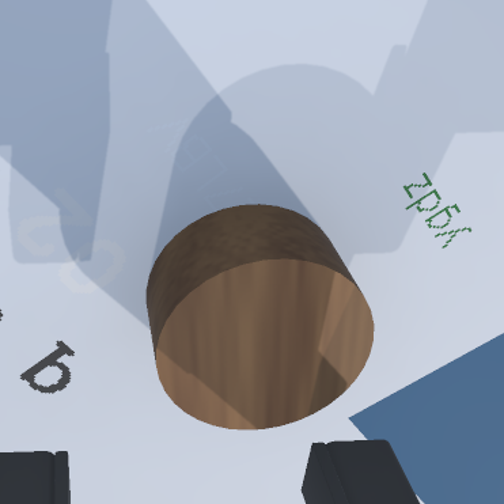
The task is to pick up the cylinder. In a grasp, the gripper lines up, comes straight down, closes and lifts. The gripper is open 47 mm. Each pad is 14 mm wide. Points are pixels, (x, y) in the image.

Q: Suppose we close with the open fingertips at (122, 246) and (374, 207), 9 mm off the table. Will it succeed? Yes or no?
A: No
